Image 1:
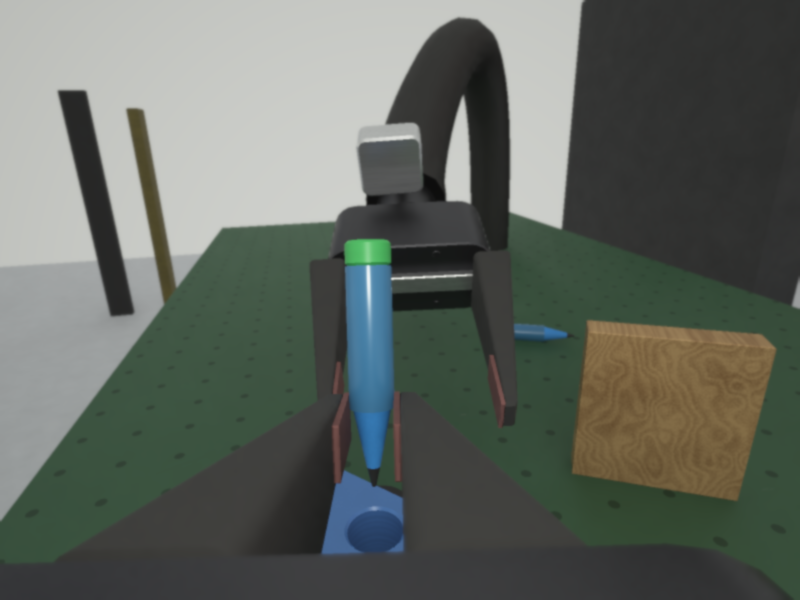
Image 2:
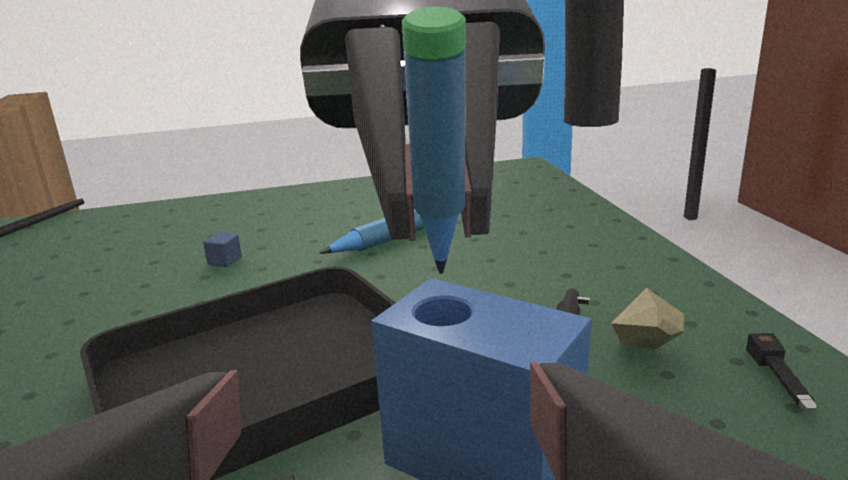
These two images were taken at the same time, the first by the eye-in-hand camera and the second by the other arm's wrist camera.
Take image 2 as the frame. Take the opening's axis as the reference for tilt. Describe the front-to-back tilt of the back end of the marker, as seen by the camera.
Leaning toward the camera
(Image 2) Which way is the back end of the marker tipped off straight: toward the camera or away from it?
The back end is tipped toward the camera.
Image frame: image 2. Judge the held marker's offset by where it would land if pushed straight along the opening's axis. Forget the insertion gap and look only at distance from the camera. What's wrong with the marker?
Too close to the camera.
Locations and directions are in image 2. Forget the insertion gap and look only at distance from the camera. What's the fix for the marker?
Move it away from the camera.
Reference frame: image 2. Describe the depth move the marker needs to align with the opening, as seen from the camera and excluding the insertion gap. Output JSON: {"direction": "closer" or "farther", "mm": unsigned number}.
{"direction": "farther", "mm": 3.1}
